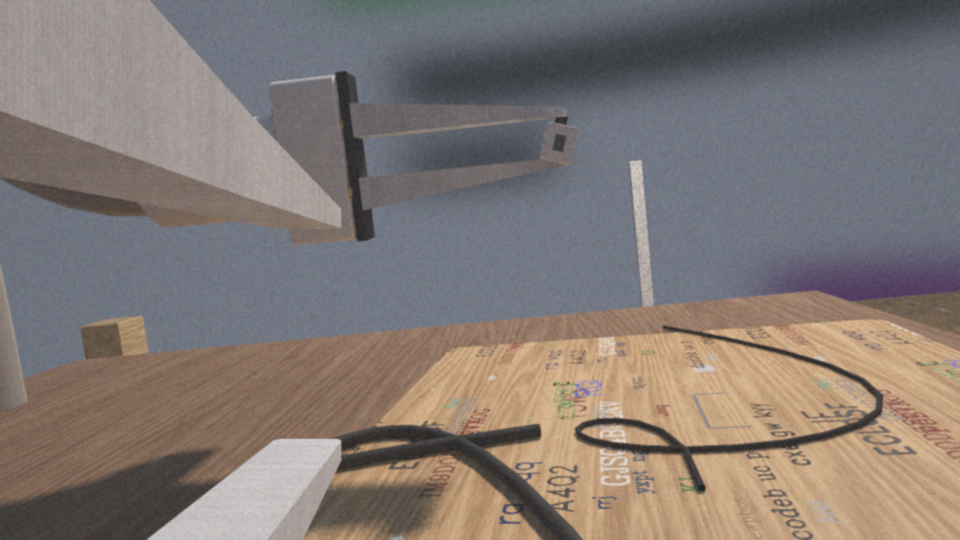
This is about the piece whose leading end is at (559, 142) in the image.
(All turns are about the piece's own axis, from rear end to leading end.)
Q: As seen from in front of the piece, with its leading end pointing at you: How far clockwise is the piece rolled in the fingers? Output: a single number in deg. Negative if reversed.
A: +18
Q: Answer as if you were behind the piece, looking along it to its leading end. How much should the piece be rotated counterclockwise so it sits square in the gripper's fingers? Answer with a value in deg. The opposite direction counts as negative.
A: -18
